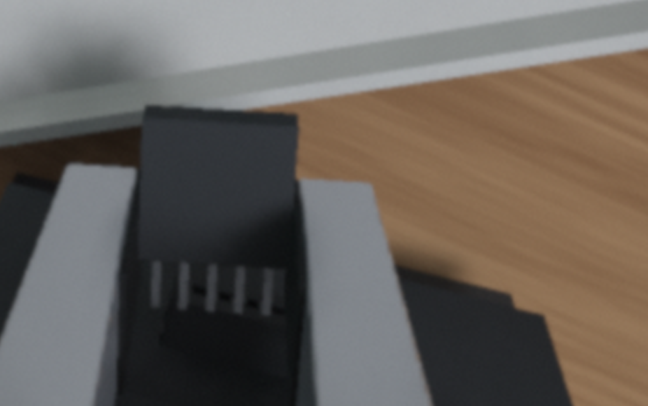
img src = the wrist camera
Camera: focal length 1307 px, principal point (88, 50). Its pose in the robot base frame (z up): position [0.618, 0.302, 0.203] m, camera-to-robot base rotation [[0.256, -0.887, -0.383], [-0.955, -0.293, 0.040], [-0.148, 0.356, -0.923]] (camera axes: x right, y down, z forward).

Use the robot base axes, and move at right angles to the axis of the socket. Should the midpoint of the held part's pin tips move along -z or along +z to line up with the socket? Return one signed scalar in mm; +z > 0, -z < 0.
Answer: -6
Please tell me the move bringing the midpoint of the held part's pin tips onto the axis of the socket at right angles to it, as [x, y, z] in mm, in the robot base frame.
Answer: [0.4, -5.6, -6.2]
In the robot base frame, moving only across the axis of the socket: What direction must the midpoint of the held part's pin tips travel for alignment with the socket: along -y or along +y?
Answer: -y
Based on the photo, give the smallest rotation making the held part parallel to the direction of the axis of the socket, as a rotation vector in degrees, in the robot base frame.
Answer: [0, 0, -10]
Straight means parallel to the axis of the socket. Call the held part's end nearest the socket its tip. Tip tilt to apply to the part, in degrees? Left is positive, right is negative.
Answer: +10.4°
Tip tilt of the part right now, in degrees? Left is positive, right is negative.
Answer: -10.4°
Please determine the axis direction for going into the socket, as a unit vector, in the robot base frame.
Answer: [-1.00, -0.07, 0.00]
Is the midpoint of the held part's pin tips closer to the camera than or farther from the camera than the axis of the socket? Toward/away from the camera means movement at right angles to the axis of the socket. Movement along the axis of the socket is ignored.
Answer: closer
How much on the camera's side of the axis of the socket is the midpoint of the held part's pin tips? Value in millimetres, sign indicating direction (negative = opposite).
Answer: 7
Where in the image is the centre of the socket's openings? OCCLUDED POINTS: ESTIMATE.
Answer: (252, 303)
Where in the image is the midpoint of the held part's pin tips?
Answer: (210, 308)
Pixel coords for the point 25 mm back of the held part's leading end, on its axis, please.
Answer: (220, 129)
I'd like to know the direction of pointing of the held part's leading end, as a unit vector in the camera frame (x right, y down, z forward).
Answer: [-0.01, 0.93, 0.36]
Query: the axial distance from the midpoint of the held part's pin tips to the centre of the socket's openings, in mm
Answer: 2 mm
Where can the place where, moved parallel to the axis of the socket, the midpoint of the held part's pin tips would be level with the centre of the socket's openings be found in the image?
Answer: (207, 318)
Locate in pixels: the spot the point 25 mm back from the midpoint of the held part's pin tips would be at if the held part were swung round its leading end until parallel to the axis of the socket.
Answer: (257, 135)
